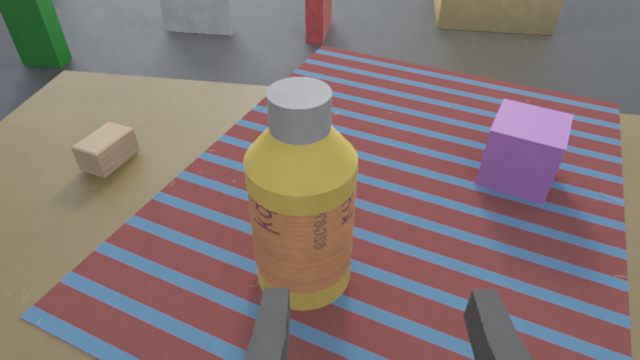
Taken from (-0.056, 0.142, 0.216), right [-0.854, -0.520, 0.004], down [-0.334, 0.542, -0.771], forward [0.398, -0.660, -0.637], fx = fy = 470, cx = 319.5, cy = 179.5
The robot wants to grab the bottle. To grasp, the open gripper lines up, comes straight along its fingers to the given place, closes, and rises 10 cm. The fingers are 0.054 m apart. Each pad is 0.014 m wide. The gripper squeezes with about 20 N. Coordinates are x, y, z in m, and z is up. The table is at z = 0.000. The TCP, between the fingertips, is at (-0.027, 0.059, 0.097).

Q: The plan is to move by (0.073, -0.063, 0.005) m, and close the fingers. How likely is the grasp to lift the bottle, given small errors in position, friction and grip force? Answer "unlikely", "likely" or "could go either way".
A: likely
